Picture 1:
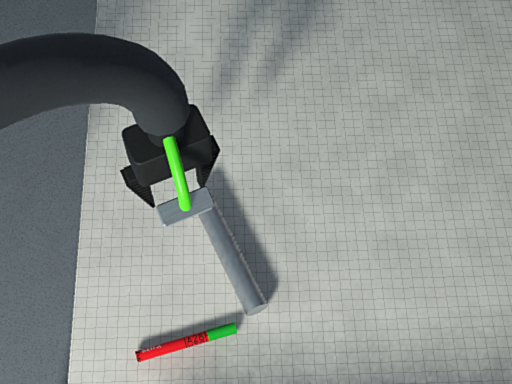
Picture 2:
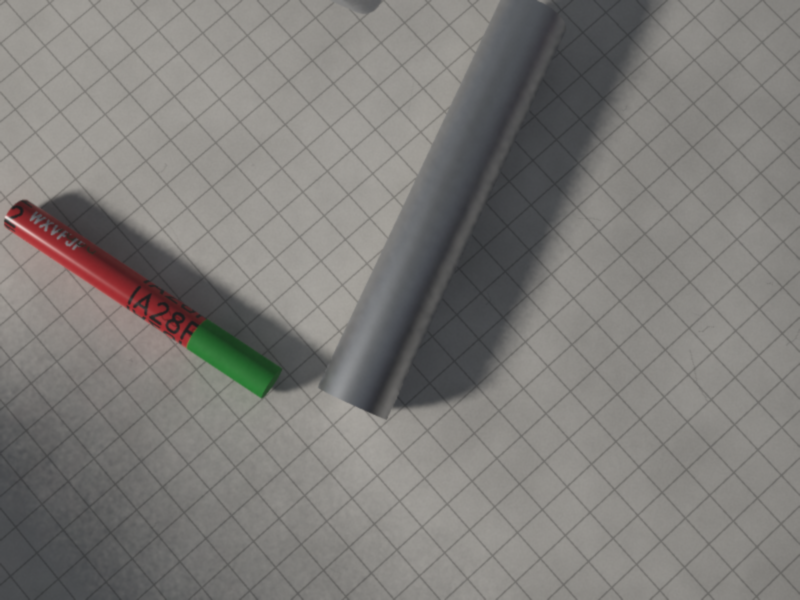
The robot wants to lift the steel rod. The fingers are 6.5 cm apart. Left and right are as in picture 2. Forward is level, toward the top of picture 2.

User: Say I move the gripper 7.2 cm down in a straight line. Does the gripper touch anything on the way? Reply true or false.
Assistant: false
